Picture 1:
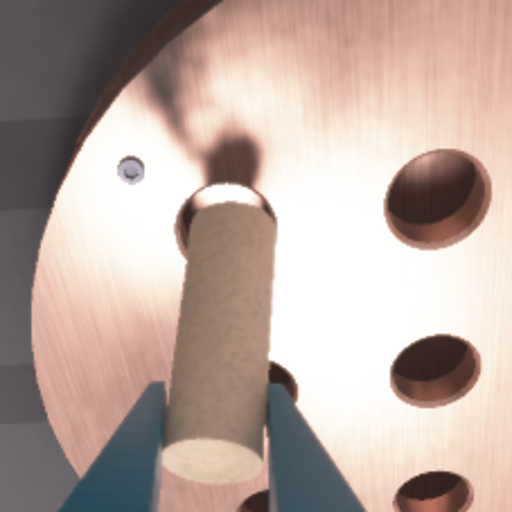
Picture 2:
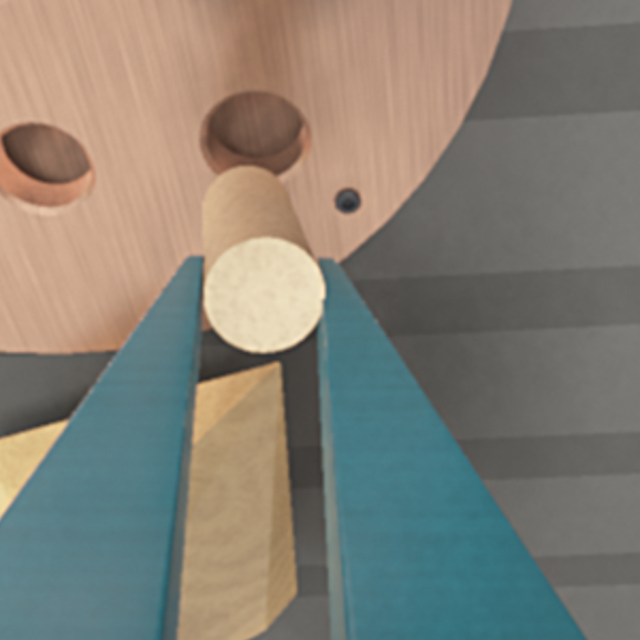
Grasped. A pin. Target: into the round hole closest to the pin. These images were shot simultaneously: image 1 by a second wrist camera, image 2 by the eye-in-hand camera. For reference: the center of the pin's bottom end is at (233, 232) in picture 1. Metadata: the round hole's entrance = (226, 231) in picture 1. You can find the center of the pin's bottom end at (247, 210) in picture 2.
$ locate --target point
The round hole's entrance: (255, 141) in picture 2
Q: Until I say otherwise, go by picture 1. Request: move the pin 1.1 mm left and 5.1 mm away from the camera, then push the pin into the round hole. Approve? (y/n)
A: No. Swing the pin's tail end 4.5° right and 21.5° toward the camera, pivoting on its tip. Then make that move, and slide it straight in.
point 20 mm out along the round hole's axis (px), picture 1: (226, 296)
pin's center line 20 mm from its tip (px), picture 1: (223, 345)
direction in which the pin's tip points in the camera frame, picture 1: [0.07, -0.88, 0.46]
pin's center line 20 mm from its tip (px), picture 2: (255, 248)
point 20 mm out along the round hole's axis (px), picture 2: (253, 220)
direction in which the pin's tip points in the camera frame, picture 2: [-0.08, -0.36, 0.93]
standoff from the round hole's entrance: 10.4 mm
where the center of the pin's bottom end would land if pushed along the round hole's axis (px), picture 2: (248, 170)
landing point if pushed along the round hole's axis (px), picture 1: (233, 201)
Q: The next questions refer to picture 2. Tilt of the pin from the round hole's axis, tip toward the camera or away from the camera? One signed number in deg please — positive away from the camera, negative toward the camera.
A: 21.7
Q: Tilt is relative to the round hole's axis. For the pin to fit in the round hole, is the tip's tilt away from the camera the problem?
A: Yes
